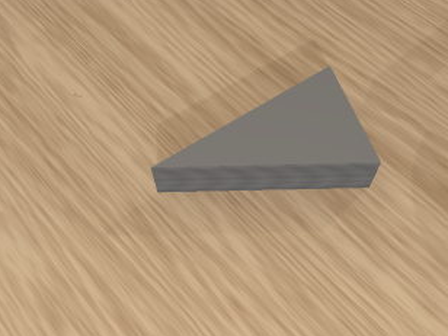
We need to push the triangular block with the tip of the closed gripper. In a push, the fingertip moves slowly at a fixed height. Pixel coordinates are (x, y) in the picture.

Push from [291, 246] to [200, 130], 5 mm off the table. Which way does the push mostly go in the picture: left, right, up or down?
up

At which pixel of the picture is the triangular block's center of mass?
[286, 143]

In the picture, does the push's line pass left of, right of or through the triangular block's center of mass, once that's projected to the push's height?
Left of it

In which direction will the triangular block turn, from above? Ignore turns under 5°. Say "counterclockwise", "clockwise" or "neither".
clockwise
